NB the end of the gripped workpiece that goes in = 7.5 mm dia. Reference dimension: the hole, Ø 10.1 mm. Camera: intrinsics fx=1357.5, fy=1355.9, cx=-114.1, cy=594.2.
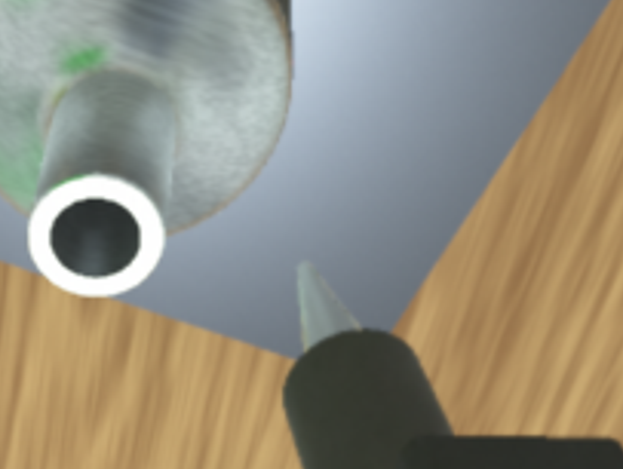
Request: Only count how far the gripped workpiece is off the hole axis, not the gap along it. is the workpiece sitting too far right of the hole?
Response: yes

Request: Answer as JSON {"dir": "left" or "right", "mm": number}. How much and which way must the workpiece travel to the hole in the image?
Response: {"dir": "left", "mm": 22}

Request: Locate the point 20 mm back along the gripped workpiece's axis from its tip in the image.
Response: (342, 366)

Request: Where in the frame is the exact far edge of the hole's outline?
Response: (94, 279)

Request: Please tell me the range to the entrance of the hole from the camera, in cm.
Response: 15.1 cm

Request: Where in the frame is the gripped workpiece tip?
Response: (304, 267)

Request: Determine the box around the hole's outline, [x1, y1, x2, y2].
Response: [47, 195, 143, 279]

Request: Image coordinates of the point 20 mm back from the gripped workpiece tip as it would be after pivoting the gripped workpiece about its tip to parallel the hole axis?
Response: (307, 383)

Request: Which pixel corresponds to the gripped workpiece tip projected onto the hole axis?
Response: (94, 240)

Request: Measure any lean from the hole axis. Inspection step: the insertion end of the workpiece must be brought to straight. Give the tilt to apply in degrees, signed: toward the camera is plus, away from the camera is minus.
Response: 5°

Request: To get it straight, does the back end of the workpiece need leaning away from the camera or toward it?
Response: Away from the camera

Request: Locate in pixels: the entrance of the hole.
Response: (95, 238)

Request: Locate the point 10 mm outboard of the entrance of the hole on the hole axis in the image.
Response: (86, 291)

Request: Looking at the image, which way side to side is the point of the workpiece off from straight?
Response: Left

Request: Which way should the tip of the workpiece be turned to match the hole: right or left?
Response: Right

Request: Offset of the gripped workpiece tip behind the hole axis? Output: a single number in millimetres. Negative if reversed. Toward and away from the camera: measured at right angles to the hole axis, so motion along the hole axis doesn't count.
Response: 3

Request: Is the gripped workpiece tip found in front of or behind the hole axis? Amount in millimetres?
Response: behind, 3 mm

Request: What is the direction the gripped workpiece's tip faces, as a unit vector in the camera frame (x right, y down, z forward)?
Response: [0.06, -0.64, 0.76]

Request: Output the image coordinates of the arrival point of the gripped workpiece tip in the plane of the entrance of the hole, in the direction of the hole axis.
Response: (304, 266)

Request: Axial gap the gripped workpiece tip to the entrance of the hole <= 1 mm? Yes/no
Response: yes

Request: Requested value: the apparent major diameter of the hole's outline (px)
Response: 96 px

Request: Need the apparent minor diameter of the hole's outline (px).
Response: 83 px

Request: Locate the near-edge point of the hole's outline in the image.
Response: (95, 195)
